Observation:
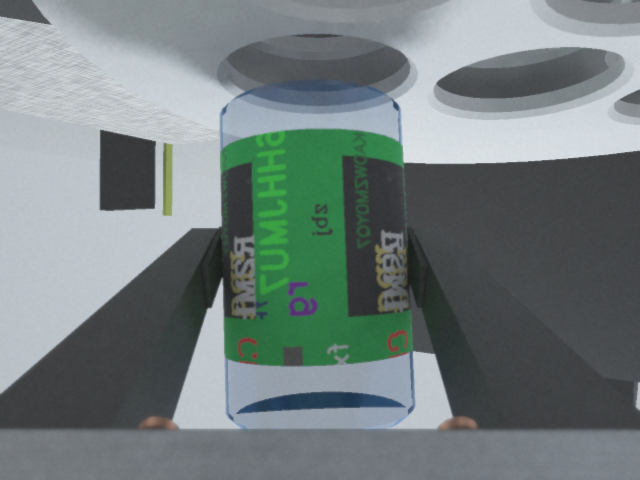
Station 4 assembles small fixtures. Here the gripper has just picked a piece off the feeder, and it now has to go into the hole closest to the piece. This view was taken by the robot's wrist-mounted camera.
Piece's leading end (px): (310, 112)
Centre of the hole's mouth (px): (317, 81)
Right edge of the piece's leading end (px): (392, 109)
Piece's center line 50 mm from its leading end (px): (316, 291)
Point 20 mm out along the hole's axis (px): (317, 150)
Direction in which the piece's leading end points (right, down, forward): [-0.04, -1.00, 0.07]
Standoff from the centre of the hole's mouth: 9.4 mm
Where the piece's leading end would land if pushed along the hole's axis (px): (310, 79)
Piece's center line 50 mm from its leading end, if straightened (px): (309, 291)

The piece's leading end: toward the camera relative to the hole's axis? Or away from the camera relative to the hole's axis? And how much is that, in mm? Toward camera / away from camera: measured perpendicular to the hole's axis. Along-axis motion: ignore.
Toward, 1.6 mm

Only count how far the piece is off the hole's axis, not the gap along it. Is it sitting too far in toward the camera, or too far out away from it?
Too far in toward the camera

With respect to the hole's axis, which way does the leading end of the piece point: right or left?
Left

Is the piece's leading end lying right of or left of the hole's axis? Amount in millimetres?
Left, 2.1 mm

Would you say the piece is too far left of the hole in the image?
Yes
